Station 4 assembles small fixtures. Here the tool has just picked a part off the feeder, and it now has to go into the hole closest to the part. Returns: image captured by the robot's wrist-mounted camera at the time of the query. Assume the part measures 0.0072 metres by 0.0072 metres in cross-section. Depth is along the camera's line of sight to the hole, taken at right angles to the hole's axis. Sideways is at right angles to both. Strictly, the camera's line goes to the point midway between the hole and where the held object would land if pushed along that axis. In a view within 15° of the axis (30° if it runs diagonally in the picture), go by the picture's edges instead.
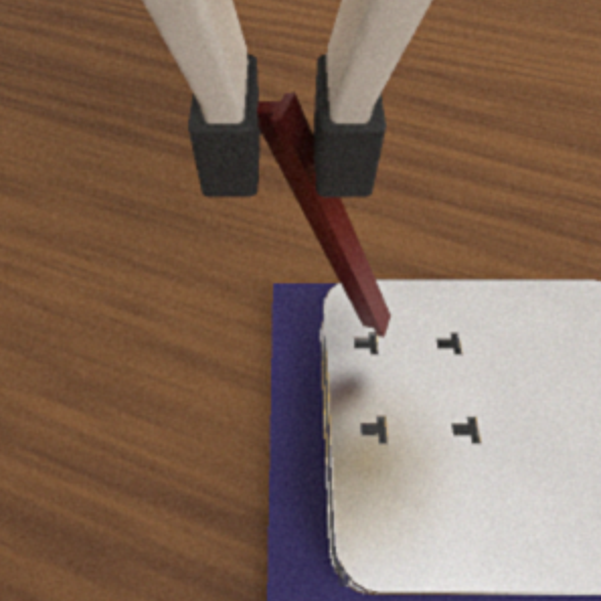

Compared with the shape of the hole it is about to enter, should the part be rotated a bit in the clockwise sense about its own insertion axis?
No

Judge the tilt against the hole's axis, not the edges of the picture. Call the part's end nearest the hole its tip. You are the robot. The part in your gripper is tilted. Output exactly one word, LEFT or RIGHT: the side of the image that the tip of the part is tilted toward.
RIGHT

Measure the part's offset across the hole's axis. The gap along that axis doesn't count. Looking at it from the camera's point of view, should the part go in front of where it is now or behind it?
behind

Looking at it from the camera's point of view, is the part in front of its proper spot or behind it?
front
